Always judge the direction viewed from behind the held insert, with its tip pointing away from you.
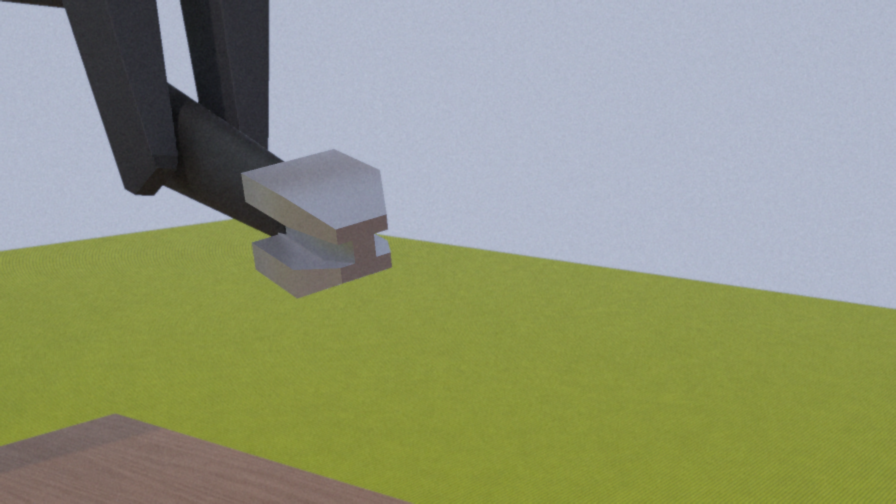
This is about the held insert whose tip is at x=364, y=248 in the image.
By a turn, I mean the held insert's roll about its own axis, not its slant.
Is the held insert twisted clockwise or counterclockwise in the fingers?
clockwise

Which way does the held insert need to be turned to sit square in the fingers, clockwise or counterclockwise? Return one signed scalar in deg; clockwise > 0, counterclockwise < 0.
-17

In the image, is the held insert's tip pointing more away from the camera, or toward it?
toward
